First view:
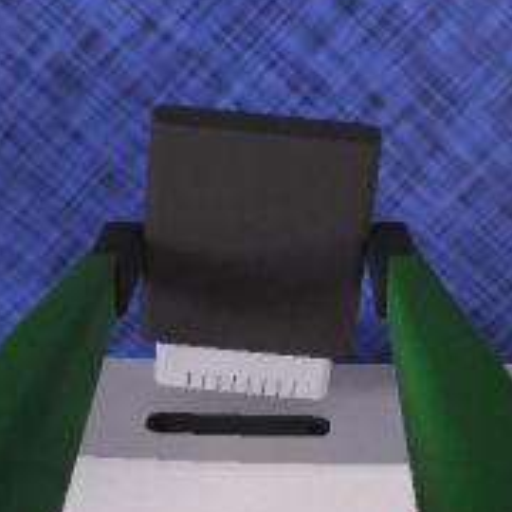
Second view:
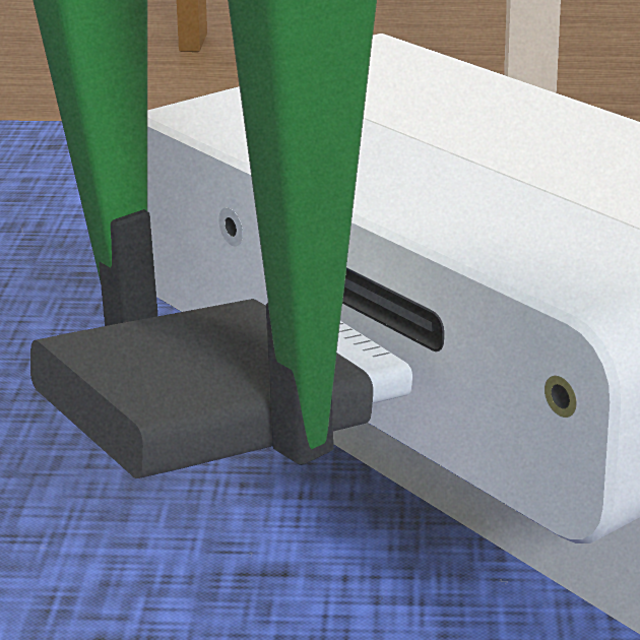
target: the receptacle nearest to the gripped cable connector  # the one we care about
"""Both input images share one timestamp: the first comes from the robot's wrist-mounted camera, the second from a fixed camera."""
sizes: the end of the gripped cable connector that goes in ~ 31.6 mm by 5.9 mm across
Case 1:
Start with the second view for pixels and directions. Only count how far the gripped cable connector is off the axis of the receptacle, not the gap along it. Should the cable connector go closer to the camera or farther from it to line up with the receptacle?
Closer

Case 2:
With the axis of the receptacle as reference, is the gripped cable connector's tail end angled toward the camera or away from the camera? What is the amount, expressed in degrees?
away, 0.6°

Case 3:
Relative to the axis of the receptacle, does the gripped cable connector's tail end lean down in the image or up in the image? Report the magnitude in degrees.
up, 7.6°

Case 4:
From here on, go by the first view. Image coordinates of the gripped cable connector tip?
(240, 384)

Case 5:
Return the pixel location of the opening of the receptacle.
(238, 425)

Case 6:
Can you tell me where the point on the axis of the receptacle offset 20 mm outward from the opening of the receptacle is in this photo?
(238, 326)

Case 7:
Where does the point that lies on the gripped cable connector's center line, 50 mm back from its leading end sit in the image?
(266, 134)

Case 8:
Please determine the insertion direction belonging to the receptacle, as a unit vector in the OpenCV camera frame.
[-0.02, 0.97, 0.25]

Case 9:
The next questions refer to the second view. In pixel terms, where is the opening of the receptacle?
(378, 302)

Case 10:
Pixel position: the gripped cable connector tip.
(357, 347)

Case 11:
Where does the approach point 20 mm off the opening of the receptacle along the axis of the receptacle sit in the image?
(285, 337)

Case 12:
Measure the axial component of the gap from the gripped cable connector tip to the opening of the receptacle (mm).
4.5 mm

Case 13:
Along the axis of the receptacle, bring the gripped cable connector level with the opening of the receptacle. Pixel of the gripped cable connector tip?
(377, 339)

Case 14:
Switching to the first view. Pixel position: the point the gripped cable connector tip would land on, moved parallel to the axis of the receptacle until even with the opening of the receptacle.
(240, 405)

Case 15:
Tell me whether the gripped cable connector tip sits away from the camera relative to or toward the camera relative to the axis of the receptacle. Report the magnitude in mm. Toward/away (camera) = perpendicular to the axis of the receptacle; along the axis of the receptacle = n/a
away, 7.1 mm

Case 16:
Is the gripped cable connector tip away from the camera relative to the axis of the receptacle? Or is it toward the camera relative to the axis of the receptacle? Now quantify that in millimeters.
away, 7.1 mm
